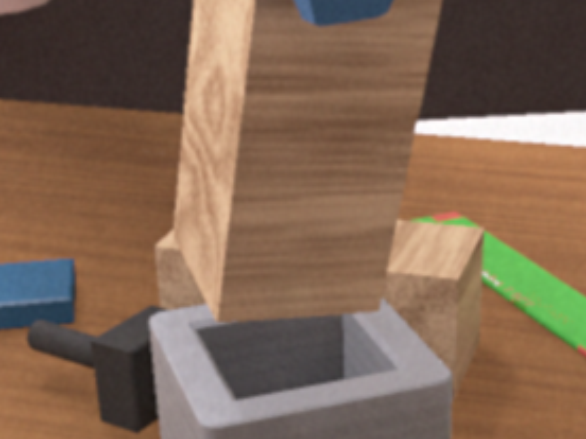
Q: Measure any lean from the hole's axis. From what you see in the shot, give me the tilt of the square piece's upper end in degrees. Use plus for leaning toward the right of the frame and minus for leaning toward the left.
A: 9°

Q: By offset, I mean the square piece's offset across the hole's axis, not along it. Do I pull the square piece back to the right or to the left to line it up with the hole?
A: right

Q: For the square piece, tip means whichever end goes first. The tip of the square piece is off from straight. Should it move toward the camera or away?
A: toward

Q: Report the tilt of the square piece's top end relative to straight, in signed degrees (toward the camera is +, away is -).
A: +6°

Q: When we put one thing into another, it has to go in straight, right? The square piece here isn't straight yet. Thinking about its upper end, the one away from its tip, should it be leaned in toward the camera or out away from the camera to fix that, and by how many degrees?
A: Out away from the camera, 6 degrees.
